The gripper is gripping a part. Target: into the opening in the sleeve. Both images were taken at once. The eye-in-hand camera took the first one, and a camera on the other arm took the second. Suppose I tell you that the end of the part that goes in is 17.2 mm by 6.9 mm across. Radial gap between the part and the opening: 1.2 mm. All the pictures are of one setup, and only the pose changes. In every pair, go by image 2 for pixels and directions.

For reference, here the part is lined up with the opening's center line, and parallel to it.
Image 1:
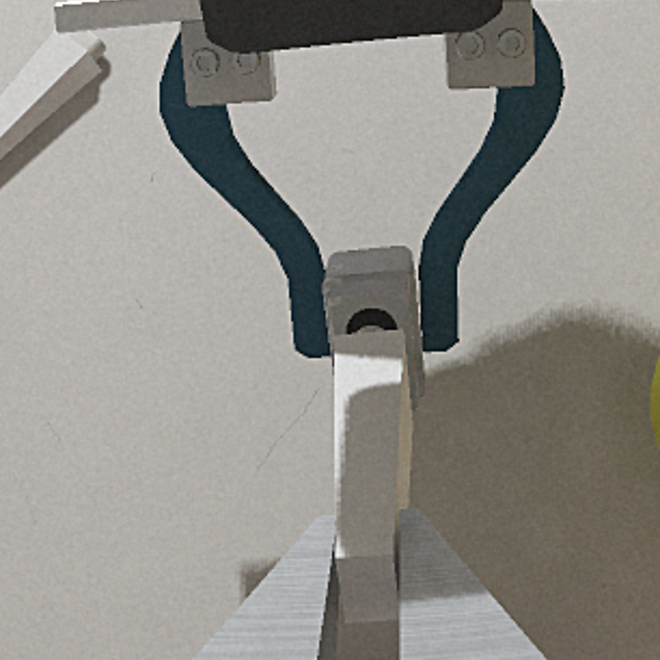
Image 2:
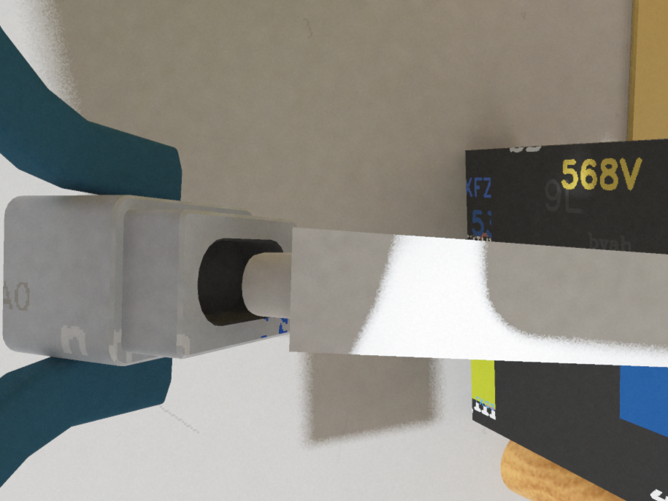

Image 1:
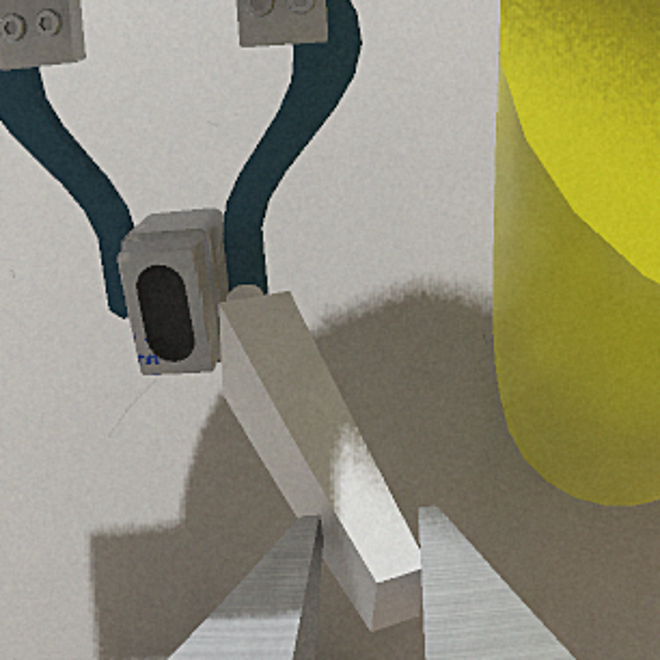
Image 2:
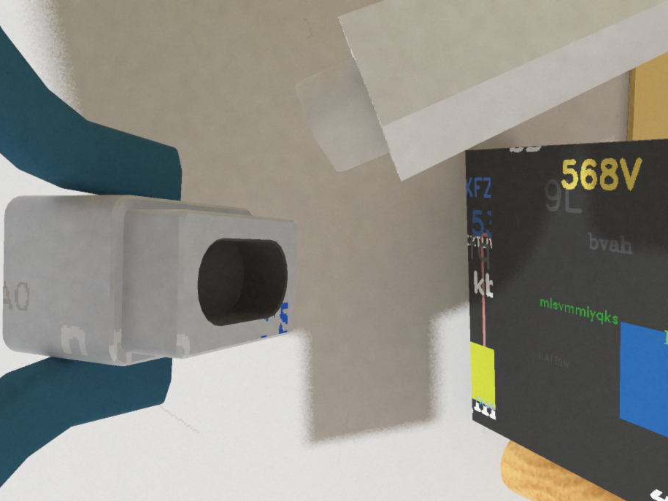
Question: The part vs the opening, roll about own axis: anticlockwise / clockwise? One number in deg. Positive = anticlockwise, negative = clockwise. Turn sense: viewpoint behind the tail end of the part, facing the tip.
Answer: -7
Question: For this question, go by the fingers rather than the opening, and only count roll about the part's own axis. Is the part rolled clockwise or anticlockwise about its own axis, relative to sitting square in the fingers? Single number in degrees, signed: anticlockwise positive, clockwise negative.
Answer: -10
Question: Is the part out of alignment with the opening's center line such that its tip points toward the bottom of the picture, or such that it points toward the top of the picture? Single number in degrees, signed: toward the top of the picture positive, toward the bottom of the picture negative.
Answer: -22
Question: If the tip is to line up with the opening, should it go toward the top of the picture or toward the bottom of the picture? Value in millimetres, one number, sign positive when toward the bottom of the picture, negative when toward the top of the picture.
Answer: 17.0
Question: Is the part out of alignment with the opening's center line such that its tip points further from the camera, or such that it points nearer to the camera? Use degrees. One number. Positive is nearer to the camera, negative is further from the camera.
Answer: 18
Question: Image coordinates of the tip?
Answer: (318, 131)

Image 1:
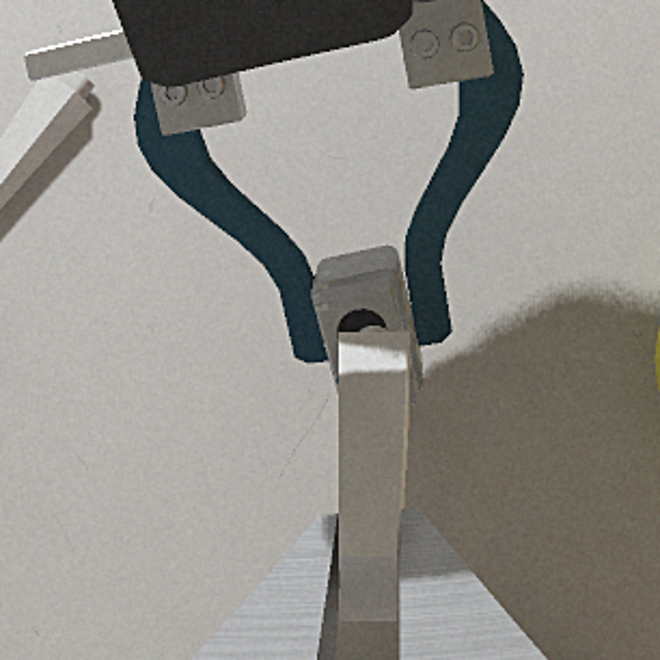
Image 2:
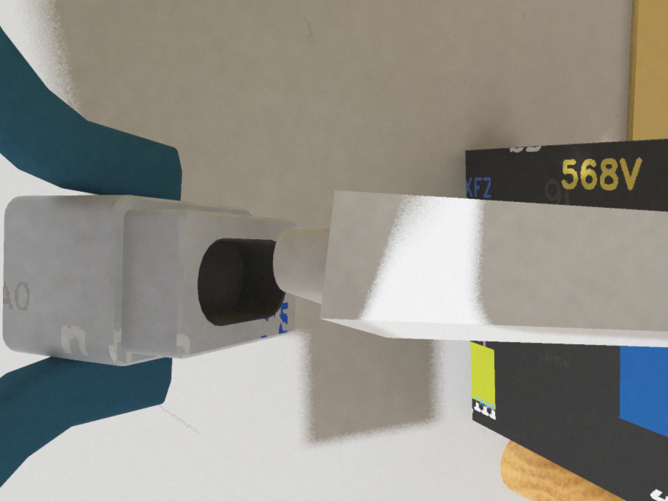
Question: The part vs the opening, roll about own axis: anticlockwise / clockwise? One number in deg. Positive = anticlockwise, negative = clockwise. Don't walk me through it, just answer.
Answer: -12
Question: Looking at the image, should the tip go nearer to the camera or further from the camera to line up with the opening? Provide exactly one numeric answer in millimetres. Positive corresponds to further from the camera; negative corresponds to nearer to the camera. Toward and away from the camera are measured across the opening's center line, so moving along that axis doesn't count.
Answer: 1.6
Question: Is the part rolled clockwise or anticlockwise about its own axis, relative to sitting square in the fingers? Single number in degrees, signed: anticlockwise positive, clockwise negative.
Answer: -5
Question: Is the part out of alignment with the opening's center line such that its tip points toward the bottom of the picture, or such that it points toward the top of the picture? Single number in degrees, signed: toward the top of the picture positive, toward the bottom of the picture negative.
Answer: 0
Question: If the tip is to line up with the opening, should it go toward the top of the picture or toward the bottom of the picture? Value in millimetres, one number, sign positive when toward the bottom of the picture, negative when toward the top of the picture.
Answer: 1.6
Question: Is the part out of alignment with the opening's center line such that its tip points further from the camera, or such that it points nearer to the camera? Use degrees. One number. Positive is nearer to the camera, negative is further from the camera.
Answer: 0
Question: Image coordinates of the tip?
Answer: (308, 269)

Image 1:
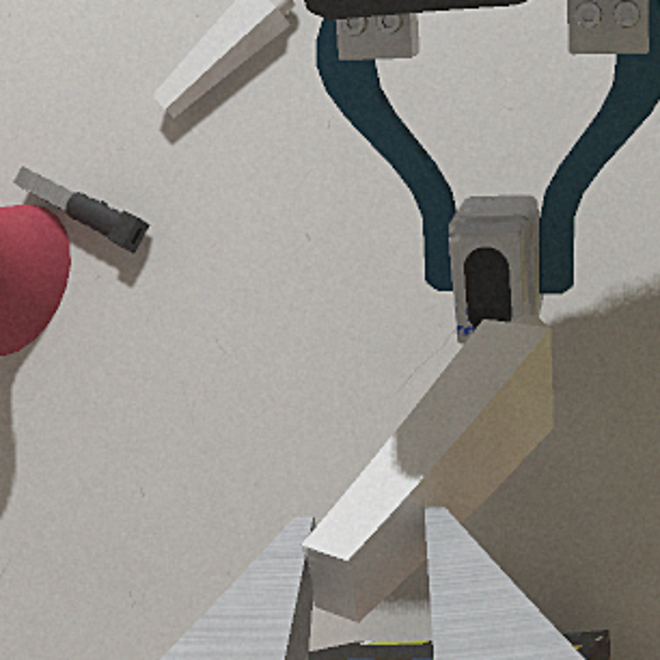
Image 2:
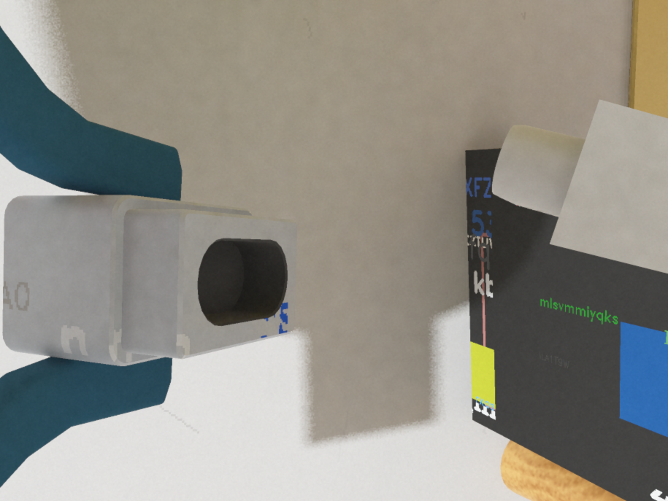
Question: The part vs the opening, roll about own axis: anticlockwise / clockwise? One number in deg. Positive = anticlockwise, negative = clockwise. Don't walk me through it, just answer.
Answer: 0
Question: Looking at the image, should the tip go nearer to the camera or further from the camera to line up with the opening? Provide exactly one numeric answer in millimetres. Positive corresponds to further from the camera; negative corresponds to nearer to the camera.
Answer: -0.8
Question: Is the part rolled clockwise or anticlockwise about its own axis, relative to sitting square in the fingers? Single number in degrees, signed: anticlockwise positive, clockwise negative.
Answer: 1
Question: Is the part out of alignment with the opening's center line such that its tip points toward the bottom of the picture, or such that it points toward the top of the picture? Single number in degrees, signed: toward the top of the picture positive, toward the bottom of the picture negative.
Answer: 16
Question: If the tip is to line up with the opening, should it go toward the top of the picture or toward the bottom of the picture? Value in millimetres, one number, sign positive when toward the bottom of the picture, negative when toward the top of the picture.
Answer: 12.8
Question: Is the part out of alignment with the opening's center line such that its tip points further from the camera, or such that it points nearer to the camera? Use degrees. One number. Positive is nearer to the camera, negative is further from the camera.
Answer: 1
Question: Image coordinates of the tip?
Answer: (512, 166)

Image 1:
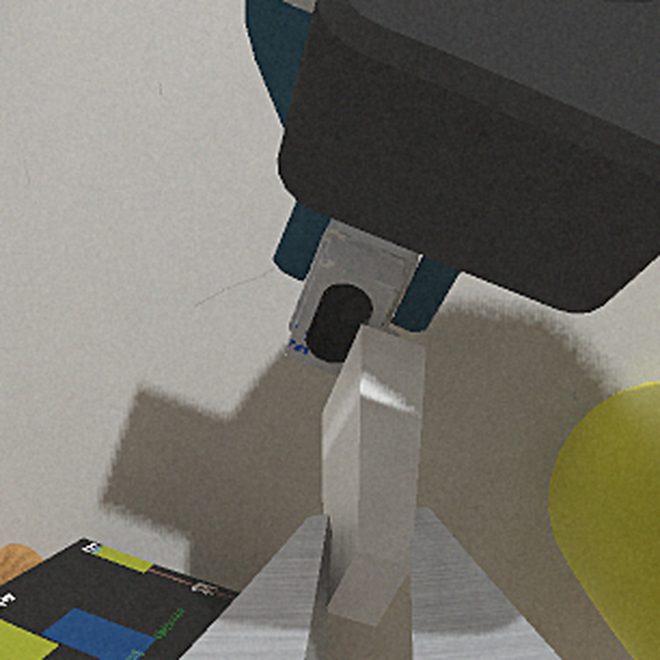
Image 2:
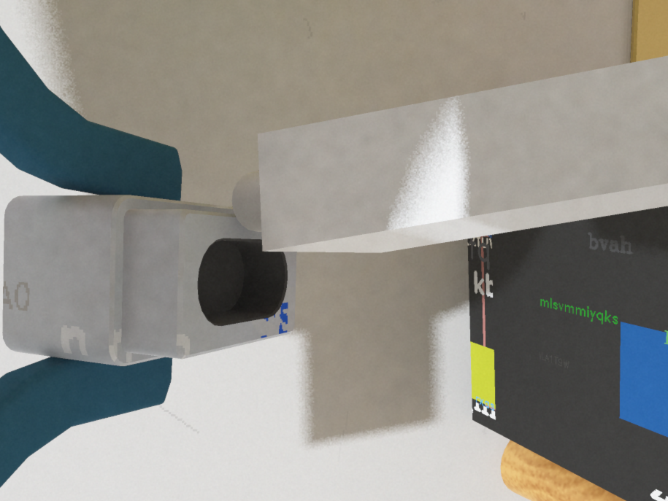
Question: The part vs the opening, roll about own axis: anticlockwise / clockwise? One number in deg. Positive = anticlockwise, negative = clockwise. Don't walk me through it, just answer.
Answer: -1
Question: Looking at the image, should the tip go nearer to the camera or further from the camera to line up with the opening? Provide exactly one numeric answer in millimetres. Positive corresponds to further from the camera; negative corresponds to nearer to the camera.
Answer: -3.5
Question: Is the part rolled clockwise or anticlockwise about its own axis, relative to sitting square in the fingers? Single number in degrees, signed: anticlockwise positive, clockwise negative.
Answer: -28
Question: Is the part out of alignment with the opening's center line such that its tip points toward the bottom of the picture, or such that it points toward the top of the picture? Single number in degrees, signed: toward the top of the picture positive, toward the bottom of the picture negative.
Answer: -6
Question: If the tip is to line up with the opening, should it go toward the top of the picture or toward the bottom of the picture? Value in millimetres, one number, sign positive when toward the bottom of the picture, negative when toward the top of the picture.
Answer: 9.1
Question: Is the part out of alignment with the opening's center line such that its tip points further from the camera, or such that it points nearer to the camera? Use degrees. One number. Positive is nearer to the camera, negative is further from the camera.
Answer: -19
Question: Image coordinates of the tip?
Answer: (285, 205)

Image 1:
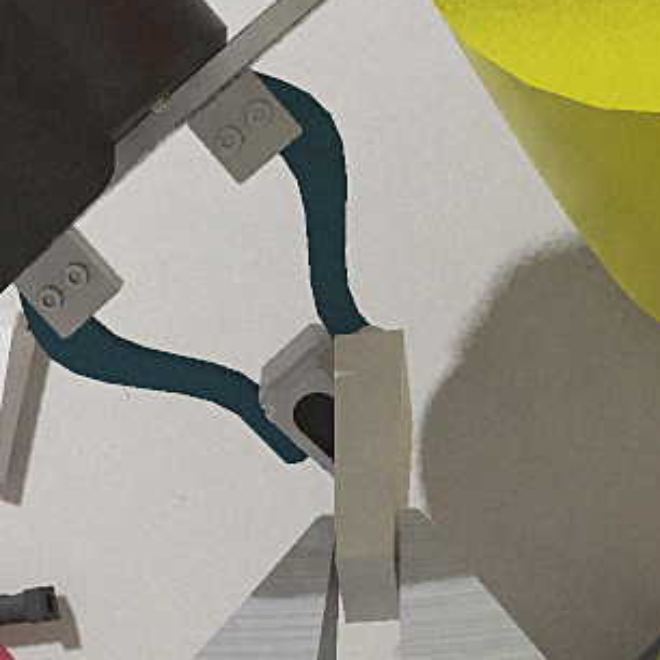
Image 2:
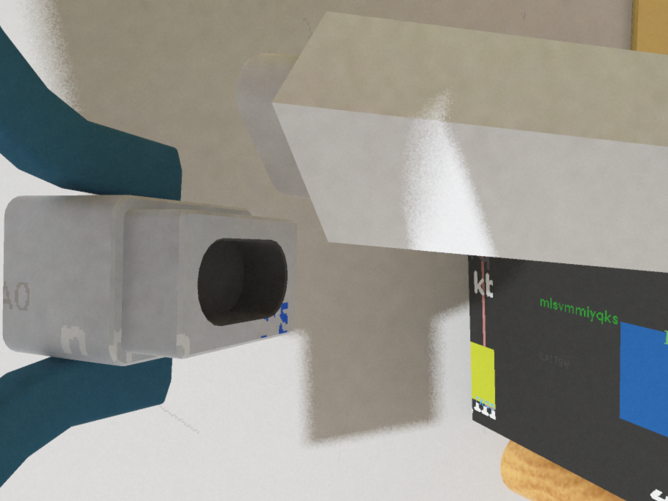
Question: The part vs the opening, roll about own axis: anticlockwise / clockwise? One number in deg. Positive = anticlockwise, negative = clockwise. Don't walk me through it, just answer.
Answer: -36
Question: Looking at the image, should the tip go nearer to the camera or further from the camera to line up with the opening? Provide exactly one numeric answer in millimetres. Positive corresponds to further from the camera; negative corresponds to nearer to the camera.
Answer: 6.3
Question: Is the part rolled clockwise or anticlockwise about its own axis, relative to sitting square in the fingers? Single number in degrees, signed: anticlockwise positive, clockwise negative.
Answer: 0
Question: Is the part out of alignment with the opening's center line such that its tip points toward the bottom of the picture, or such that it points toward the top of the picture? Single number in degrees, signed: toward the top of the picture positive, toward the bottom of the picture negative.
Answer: 8
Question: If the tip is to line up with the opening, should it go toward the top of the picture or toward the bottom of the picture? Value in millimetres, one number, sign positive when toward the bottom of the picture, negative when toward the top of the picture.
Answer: 16.7
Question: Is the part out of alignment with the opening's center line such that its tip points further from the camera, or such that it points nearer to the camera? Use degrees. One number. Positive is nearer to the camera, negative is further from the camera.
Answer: -1
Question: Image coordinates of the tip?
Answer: (270, 128)
